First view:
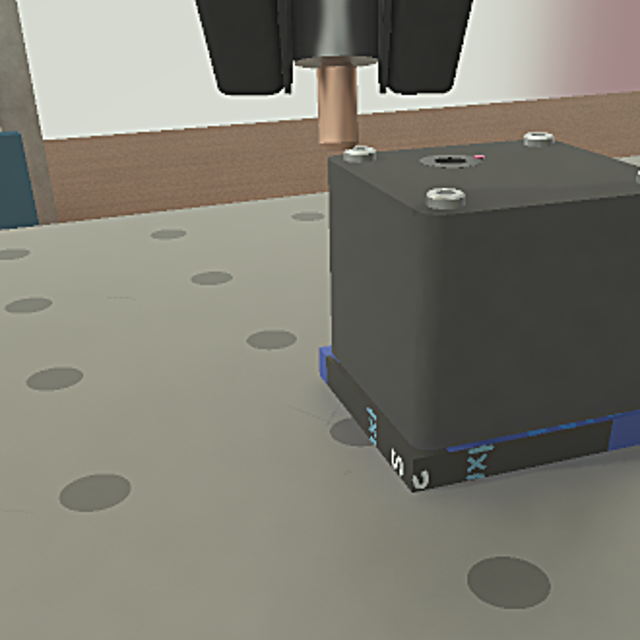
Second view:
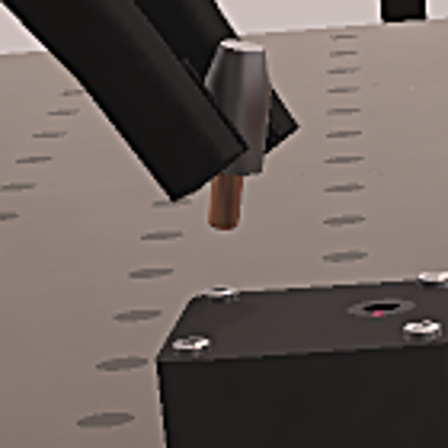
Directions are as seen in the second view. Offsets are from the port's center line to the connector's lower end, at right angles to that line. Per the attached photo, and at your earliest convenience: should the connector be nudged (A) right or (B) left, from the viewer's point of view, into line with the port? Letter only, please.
A
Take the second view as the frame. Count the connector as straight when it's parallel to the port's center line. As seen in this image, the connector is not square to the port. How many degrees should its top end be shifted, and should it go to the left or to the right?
12 degrees, to the left
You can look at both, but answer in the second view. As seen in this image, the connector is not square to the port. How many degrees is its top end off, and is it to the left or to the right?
12 degrees, to the right
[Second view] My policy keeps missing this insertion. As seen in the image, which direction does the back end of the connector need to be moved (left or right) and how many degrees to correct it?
Left, 12 degrees
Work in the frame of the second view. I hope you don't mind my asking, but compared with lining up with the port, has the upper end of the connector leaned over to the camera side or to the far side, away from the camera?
Camera side
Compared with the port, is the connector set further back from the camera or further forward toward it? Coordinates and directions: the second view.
Further back
